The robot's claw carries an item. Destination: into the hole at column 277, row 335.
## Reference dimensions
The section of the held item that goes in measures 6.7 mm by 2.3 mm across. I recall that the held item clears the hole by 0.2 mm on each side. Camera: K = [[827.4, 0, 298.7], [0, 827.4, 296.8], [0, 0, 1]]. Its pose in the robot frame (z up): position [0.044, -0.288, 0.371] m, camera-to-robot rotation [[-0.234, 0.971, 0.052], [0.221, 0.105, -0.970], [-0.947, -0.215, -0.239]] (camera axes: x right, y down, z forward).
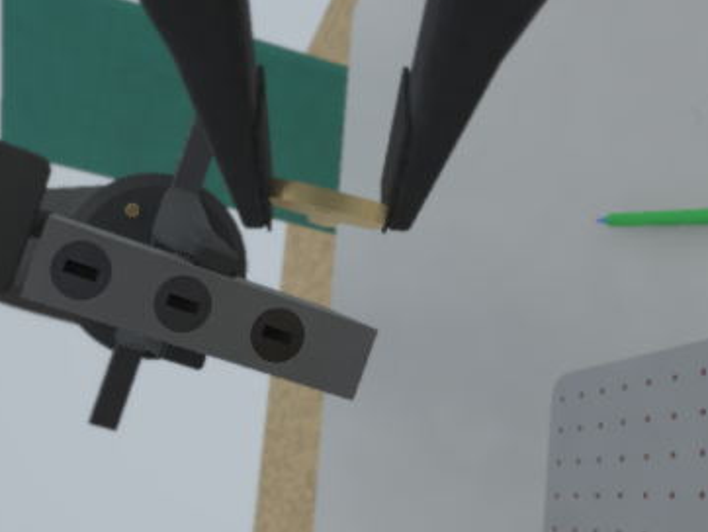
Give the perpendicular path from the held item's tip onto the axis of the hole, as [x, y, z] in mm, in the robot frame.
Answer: [27.5, 0.2, 4.1]

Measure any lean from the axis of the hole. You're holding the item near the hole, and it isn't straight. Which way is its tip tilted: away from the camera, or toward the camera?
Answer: away

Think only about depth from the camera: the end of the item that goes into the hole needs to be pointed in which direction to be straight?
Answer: Toward the camera

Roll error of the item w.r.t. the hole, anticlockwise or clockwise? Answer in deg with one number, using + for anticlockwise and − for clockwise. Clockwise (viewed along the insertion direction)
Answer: +6

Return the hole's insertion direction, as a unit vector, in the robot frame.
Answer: [0.00, -1.00, 0.04]

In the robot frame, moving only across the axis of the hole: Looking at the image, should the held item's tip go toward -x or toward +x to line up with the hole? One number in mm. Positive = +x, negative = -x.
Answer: +27.5

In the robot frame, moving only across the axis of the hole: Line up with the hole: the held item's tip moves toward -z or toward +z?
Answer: +z

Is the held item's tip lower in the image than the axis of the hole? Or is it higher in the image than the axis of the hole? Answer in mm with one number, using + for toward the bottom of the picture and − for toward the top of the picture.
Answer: -27.8
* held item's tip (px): [324, 221]
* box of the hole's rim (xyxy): [261, 324, 294, 345]
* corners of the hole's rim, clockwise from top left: [265, 324], [294, 334], [290, 345], [261, 336]
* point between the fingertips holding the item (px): [326, 206]
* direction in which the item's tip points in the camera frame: [0.01, -0.02, 1.00]
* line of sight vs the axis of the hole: 16°
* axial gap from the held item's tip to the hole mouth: 1.0 mm
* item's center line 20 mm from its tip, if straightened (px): [352, 223]
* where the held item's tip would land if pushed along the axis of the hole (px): [323, 221]
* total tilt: 17°
